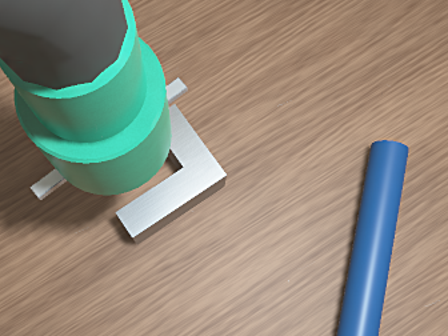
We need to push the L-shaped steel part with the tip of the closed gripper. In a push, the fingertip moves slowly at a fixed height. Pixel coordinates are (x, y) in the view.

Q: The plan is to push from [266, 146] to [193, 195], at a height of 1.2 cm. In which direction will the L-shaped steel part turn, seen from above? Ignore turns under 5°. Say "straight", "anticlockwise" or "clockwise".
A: clockwise
